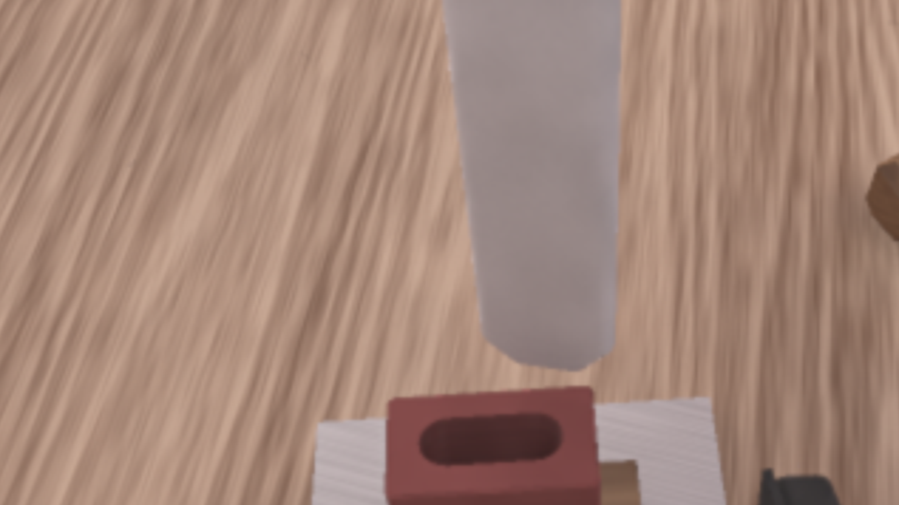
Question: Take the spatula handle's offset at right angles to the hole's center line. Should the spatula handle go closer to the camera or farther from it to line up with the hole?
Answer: Closer
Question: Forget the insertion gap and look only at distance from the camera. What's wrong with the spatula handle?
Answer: Too far from the camera.
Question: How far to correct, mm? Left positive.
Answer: 7.7 mm
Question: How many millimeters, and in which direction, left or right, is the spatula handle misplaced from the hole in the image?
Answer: 7.7 mm, right
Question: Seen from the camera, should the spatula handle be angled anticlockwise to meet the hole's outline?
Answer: Yes
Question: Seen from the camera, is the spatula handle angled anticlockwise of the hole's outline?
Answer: No
